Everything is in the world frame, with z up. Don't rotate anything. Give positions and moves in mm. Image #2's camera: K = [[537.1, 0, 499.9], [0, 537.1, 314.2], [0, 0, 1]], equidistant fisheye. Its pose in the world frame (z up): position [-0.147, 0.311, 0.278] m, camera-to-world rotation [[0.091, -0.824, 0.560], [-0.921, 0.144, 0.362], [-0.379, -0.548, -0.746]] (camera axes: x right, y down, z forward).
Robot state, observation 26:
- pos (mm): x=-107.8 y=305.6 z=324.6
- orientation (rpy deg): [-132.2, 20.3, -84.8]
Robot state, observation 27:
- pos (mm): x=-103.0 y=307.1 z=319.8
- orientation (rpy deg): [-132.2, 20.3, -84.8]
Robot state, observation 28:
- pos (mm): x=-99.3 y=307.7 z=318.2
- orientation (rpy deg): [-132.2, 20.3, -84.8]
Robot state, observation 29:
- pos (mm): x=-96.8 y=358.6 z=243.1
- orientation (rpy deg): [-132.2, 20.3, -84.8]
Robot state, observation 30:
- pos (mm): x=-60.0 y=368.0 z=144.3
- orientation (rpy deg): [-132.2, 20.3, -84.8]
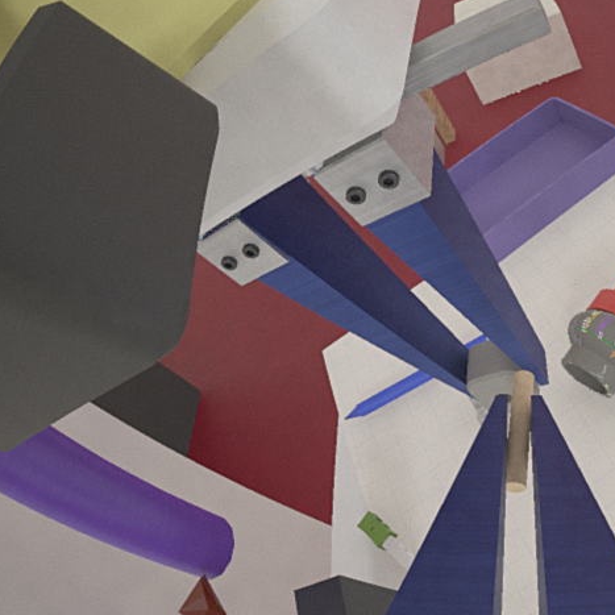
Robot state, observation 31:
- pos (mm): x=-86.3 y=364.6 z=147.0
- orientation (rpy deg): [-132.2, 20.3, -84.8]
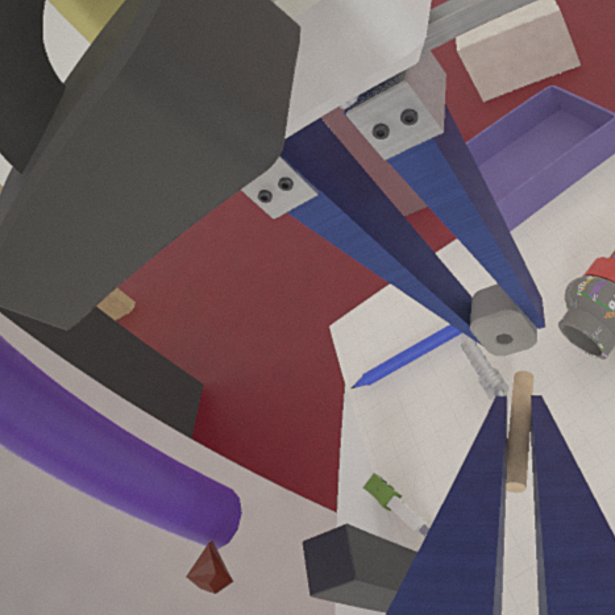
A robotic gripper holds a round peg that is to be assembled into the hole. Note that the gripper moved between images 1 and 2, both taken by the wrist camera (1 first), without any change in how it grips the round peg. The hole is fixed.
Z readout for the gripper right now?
147.0 mm
